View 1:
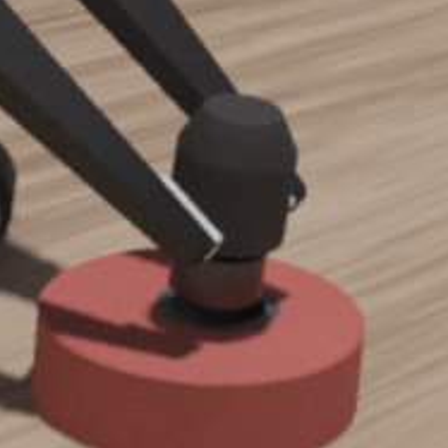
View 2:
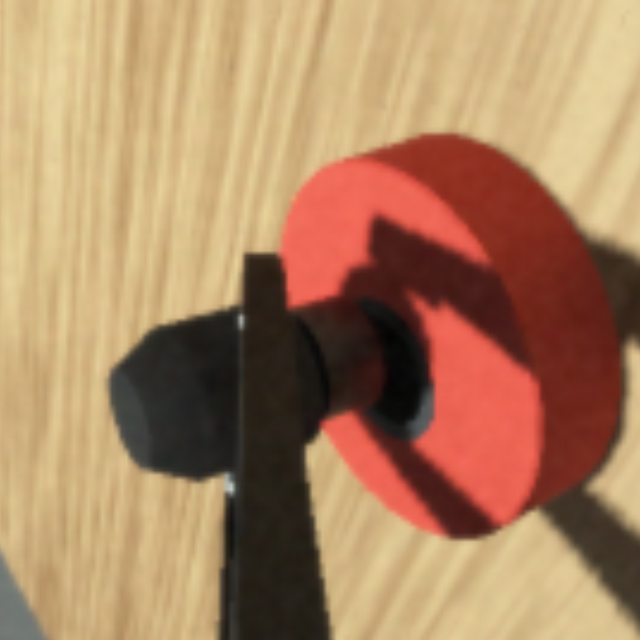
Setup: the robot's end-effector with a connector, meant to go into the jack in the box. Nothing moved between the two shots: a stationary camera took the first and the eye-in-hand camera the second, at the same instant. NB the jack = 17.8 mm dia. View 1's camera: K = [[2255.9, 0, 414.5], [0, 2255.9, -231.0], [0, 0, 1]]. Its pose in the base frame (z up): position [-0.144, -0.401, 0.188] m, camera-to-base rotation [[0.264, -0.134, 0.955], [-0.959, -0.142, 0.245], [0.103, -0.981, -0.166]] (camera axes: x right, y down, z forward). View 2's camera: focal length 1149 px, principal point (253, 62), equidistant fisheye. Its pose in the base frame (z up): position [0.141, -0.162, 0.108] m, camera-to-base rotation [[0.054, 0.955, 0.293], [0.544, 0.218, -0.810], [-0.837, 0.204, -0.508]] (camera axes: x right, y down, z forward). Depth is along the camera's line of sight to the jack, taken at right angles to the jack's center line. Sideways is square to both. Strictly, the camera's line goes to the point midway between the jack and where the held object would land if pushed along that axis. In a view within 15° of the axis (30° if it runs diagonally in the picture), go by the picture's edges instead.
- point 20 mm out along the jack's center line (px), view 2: (274, 417)
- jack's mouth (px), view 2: (384, 370)
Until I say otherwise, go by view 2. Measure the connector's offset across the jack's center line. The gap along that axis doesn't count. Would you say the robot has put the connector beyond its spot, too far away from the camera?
No
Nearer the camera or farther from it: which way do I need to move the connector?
Farther from it.
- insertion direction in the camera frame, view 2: [0.84, -0.20, 0.51]
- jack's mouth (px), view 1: (218, 304)
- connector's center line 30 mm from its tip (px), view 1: (237, 148)
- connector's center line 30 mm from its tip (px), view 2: (180, 403)
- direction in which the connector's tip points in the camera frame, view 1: [-0.17, 0.96, 0.21]
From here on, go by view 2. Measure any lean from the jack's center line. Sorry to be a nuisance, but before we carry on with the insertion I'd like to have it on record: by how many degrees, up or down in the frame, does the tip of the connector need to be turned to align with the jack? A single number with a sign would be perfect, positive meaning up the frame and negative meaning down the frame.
+4.1°
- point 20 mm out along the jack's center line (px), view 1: (227, 202)
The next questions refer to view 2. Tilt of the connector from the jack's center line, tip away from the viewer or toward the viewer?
toward
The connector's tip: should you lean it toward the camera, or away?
away
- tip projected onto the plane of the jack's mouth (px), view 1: (210, 315)
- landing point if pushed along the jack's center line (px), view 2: (382, 338)
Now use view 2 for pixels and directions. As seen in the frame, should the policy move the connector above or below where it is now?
Below
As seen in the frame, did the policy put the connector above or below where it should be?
Above
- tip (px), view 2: (365, 345)
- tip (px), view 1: (212, 299)
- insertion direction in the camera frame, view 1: [-0.10, 0.98, 0.17]
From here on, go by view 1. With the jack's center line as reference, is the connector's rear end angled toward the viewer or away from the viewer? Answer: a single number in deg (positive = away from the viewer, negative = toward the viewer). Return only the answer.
-3.0
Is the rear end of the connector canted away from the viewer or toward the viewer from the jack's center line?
toward
